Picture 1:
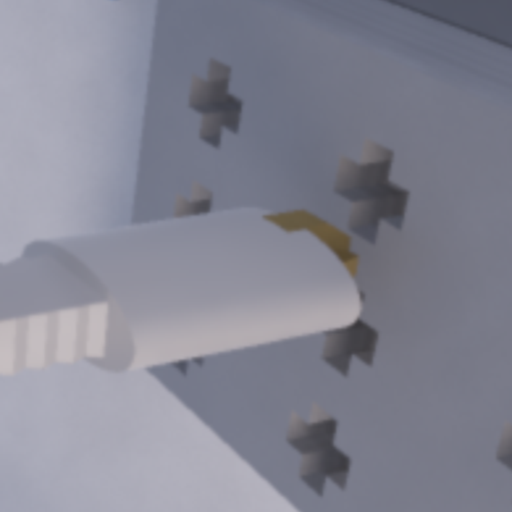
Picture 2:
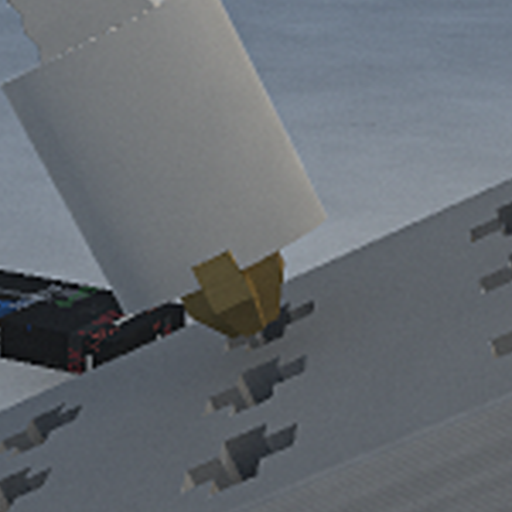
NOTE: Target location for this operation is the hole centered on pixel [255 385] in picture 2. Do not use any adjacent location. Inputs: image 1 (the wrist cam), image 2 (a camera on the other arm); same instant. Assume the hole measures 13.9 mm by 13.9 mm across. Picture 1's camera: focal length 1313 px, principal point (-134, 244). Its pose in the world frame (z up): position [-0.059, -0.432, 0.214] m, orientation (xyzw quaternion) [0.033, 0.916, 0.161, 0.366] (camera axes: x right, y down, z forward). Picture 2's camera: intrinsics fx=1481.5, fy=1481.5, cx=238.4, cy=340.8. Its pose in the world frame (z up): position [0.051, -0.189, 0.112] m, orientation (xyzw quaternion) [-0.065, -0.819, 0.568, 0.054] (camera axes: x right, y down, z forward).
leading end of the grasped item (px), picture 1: (341, 255)
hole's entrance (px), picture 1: (342, 327)
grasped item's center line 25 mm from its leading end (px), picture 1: (189, 282)
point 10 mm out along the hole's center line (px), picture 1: (285, 338)
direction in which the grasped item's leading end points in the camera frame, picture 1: [0.93, -0.14, 0.33]
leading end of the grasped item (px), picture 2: (256, 325)
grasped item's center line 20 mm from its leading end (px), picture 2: (186, 191)
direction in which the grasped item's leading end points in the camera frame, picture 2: [0.45, 0.85, 0.27]
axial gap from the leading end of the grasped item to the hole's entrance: 3.5 mm
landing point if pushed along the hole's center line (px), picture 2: (268, 347)
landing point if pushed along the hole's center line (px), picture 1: (361, 252)

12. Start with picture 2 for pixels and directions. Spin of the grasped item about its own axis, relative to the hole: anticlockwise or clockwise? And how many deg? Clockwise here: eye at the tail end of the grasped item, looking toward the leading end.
anticlockwise, 2°

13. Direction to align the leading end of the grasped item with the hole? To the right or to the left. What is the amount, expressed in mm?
left, 3.7 mm

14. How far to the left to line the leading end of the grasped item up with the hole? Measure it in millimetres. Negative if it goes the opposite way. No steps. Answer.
3.7

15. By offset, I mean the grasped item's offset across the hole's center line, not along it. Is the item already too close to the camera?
No

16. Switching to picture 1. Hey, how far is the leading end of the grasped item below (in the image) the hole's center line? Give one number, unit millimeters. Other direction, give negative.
-10.0

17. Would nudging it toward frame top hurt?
Yes
